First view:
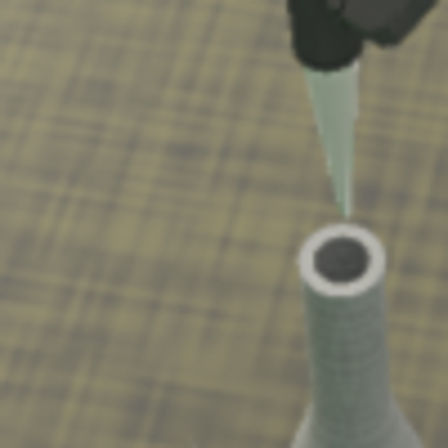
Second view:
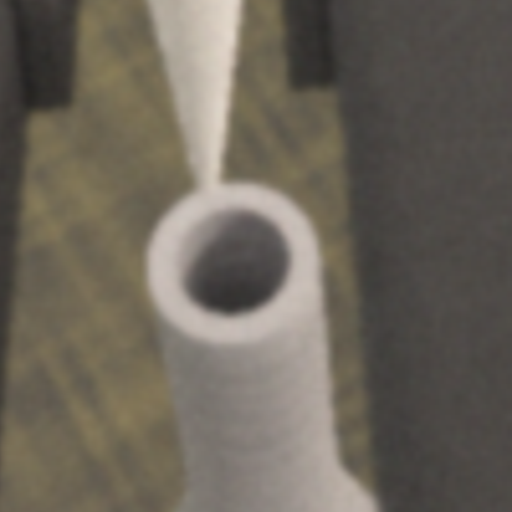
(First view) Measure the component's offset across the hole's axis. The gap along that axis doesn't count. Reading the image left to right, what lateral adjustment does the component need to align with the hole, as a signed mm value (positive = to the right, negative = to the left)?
-1.0 mm
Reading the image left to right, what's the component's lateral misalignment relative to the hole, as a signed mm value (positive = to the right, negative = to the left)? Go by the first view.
+1.0 mm
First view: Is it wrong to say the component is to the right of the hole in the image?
No
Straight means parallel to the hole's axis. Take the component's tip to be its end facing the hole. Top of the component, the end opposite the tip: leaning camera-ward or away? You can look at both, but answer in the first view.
Away
